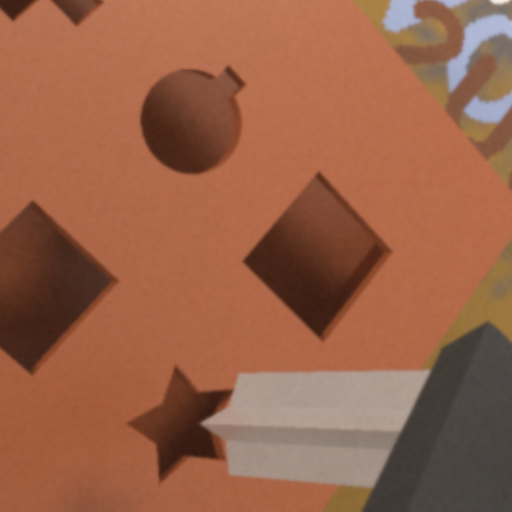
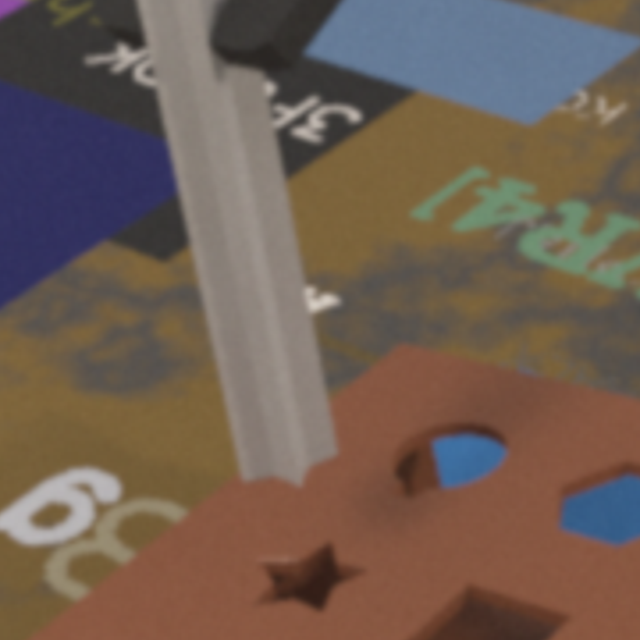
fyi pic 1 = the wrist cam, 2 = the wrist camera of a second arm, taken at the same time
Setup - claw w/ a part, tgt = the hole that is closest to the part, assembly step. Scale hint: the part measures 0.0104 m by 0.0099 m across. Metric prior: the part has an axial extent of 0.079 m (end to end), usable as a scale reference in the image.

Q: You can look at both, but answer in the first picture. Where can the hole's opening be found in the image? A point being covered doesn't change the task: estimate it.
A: (185, 424)
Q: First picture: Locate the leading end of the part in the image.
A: (247, 423)
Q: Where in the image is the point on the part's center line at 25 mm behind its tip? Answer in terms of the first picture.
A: (378, 428)
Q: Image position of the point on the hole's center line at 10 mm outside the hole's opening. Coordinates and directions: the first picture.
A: (230, 428)
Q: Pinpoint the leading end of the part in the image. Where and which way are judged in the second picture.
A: (287, 462)
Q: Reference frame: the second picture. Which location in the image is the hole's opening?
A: (306, 577)
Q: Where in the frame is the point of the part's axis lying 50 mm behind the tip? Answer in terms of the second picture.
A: (197, 28)
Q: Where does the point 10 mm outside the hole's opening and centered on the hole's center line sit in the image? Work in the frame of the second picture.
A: (287, 500)
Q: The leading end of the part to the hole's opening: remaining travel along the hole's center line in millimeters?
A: 15.1 mm
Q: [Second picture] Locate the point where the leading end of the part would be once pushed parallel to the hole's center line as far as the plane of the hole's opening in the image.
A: (316, 579)
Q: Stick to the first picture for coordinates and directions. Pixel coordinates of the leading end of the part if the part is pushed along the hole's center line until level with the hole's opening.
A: (177, 417)
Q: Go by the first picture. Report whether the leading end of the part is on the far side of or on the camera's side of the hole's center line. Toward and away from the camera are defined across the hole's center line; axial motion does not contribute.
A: camera's side
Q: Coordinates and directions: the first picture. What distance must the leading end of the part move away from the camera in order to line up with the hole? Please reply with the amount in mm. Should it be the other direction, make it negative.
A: 1.1
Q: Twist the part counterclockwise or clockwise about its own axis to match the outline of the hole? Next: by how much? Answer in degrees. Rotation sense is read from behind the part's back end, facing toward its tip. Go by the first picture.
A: clockwise, 1°
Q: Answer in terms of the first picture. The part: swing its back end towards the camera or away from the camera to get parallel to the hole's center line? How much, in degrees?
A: away, 2°
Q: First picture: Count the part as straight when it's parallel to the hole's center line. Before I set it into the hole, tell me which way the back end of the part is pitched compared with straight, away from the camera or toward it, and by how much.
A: Toward the camera by 2°
